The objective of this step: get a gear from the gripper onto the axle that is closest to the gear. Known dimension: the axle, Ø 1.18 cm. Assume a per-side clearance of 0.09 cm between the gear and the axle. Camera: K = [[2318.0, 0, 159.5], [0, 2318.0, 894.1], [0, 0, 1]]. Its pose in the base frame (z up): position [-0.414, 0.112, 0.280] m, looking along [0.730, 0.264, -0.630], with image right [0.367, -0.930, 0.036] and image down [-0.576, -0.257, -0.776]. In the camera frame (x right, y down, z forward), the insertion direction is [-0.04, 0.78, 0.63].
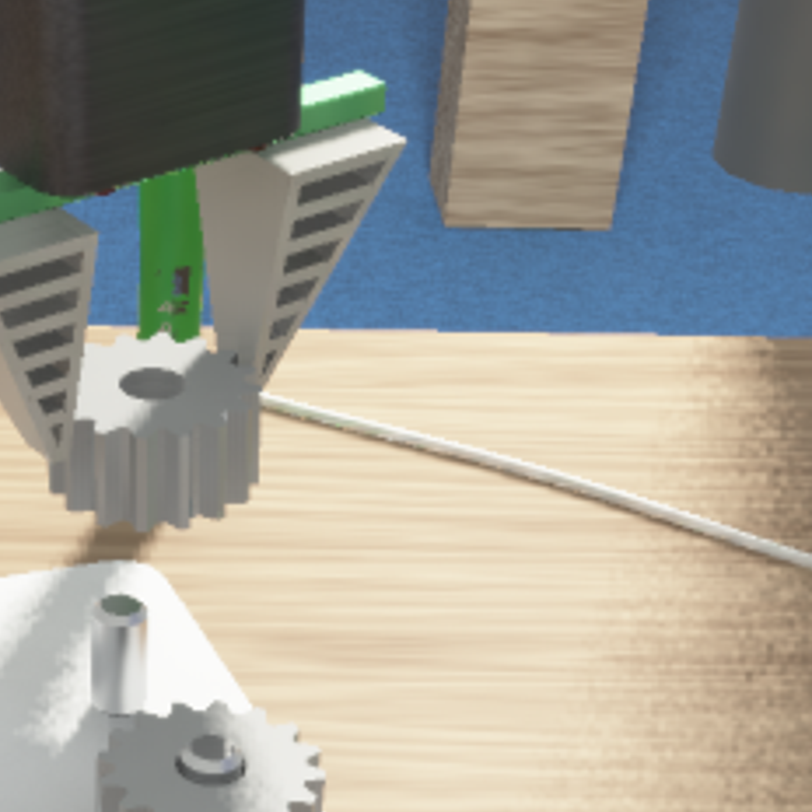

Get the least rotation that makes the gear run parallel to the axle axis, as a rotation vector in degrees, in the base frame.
[1, 2, 0]
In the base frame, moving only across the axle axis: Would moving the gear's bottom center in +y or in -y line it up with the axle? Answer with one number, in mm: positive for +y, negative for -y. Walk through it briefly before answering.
Move right ≈ -5.6 mm, along [0.36, -0.93, 0.00]
Move away from the camera ≈ -16.2 mm, along [0.93, 0.36, 0.00]
y: -5.6 × -0.93 + -16.2 × 0.36 = -0.6 mm
So: -0.6
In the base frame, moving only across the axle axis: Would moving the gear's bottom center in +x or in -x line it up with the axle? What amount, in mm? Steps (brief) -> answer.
Move right ≈ -5.6 mm, along [0.36, -0.93, 0.00]
Move away from the camera ≈ -16.2 mm, along [0.93, 0.36, 0.00]
x: -5.6 × 0.36 + -16.2 × 0.93 = -17.1 mm
So: -x, 17.1 mm
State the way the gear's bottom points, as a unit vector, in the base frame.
[0.04, -0.02, -1.00]
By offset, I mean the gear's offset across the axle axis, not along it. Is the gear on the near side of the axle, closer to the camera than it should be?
No
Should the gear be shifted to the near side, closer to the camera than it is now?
Yes
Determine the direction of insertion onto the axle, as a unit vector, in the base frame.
[0.00, 0.00, -1.00]
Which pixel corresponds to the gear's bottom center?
[152, 476]
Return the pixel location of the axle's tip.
[121, 604]
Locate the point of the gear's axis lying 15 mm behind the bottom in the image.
[152, 410]
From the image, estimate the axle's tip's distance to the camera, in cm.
47.6 cm
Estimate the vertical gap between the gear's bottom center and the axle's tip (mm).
20.8 mm
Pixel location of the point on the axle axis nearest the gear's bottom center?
[123, 514]
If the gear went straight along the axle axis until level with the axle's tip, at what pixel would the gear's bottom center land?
[149, 564]
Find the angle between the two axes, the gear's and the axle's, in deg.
3°
